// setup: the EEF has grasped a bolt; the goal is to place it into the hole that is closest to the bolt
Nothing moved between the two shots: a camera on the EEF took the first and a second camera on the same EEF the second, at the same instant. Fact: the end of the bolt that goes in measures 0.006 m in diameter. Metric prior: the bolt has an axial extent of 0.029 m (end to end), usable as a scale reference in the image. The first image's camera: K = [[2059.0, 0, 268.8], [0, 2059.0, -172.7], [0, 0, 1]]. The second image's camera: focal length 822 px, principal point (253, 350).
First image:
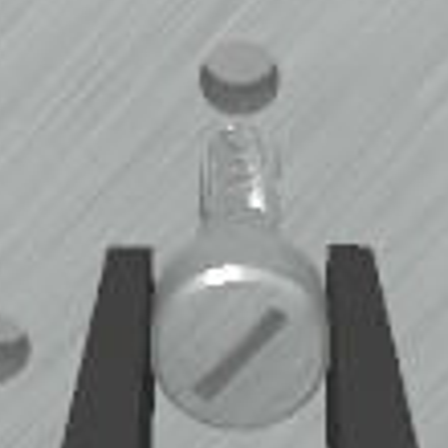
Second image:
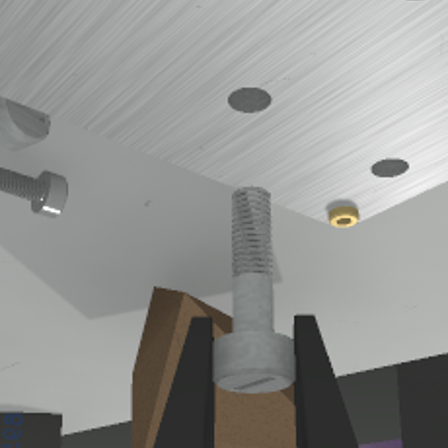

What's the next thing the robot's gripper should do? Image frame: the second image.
It's lined up and straight, so guide it straight in.
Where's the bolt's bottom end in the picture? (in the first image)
(239, 159)
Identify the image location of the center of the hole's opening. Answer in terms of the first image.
(239, 78)
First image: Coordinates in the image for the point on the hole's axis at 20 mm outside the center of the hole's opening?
(239, 179)
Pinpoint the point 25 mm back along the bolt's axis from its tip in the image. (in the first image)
(239, 322)
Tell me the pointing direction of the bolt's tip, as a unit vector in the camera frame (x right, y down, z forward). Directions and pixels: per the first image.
[-0.01, -0.26, 0.96]
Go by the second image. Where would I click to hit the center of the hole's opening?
(249, 100)
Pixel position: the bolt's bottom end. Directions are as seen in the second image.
(251, 195)
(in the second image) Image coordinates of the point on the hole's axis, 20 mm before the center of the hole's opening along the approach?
(251, 218)
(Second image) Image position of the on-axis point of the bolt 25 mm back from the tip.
(253, 356)
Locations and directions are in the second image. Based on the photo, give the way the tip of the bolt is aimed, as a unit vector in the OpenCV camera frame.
[-0.02, -0.95, 0.30]
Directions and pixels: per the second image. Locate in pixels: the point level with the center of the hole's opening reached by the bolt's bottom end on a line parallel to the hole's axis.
(249, 100)
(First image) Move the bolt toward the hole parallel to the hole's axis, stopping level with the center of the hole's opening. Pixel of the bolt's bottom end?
(239, 78)
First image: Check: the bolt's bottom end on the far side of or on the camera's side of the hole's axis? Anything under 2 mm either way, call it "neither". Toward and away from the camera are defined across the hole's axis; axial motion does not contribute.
neither
